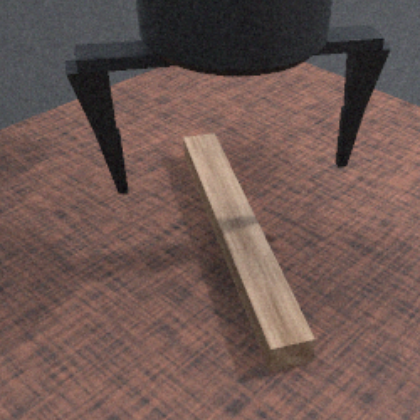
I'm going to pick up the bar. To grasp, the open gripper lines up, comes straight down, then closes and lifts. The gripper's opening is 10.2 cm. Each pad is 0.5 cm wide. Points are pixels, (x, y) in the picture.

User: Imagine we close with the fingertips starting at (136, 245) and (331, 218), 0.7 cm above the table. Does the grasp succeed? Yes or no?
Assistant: Yes
